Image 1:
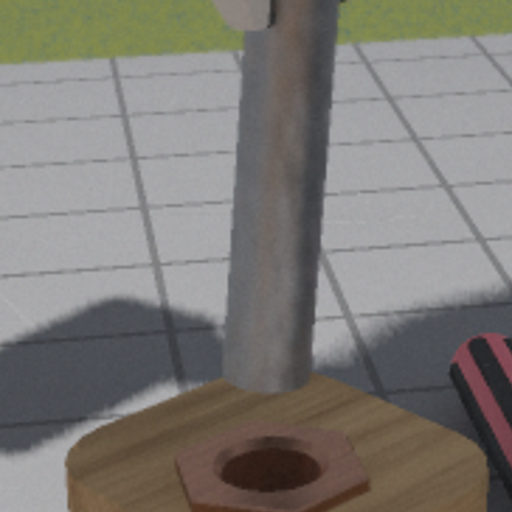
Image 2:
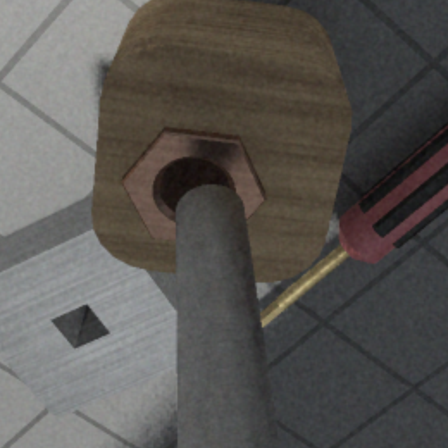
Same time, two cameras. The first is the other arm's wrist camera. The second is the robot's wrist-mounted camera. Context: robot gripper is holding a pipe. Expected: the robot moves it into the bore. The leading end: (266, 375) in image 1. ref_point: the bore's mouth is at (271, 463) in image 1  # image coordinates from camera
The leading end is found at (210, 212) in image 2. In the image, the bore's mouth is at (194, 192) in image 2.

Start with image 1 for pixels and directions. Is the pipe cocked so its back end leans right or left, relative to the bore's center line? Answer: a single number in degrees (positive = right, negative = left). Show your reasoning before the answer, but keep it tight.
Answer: Leading end at (266, 375)
50 mm back along its center line: (291, 17)
If it were straight, that would be at (255, 20)
The difference has a component of 36.8 px right
At about 7.82 px/mm, that's 36.8 / 7.82 = 4.7 mm
Its back end leans asin(4.7 / 50) = 5° that way, so its leading end points left
=> 5
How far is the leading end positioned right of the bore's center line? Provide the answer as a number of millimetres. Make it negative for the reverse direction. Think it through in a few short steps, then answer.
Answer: Leading end at (266, 375), bore at (271, 463)
Gap along the axis ≈ 10.8 mm
Pushed straight in, it lands at (268, 446)
Its miss has a component of 2.1 px left
Scale that way ≈ 7.35 px/mm
Offset = 2.1 / 7.35 = 0.3 mm
=> -0.3
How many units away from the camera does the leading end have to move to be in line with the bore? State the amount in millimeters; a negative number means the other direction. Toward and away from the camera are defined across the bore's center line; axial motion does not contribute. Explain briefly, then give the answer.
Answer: Image 1: leading end at (266, 375), bore at (271, 463)
Image 2: leading end at (210, 212), bore at (194, 192)
Let g be the gap along the axis, d the offset away from image 1's camera, and s the offset to the right in image 1
s ≈ -0.3 mm
In image 1 it looks 11.9 mm out along the axis: 0.88 g + 0.47 d = 11.9
In image 2 it looks 3.2 mm out along the axis: 0.58 g - 0.6 d + 0.55 s = 3.2
Solving: g = 10.9 mm, d = 4.9 mm
=> -4.9
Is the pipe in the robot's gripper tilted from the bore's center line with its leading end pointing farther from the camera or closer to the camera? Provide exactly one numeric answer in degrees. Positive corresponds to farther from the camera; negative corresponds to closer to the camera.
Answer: -2
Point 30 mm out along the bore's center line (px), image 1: (264, 258)
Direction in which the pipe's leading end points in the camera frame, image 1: [-0.08, 0.96, 0.28]
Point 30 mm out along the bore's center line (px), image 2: (181, 312)
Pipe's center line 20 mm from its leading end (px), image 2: (217, 302)
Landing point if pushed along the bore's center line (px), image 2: (212, 176)
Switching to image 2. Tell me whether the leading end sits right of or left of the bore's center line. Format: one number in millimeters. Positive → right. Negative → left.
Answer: 3.2
